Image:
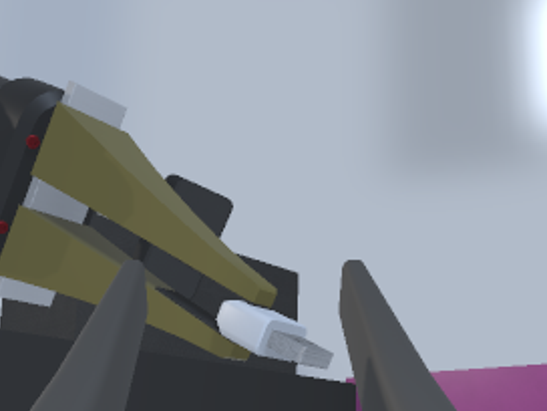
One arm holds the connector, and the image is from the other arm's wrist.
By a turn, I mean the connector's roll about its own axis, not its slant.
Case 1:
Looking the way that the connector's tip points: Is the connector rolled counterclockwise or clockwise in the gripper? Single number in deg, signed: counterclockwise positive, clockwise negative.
1
